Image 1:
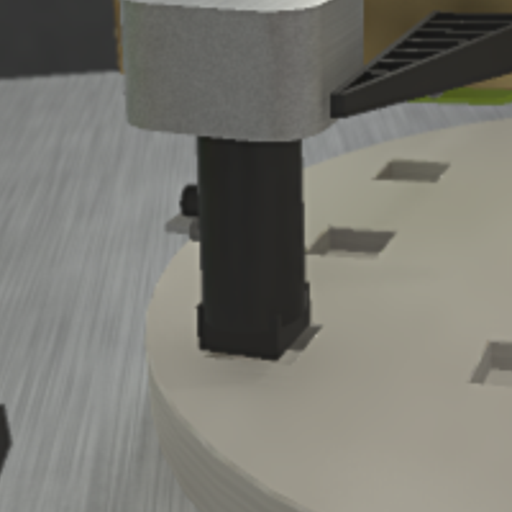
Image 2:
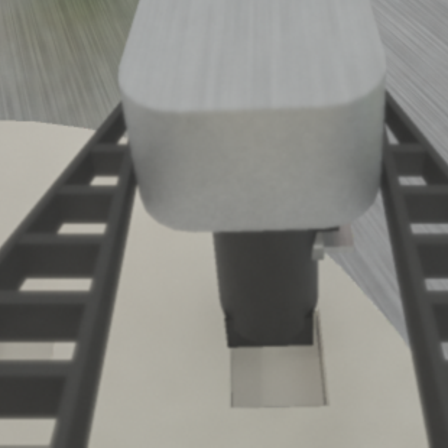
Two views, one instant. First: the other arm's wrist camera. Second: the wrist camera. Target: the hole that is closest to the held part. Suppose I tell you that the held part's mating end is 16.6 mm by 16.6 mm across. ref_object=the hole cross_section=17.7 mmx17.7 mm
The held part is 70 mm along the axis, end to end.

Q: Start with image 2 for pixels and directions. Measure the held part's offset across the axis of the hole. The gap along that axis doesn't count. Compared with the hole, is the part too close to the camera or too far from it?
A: Too far
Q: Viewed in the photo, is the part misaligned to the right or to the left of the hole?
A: Left
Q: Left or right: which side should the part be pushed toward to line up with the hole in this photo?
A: right
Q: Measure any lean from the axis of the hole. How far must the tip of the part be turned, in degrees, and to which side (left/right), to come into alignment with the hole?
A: 3 degrees, left
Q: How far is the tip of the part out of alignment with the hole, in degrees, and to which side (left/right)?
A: 3 degrees, right
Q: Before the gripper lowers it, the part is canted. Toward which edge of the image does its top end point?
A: Left
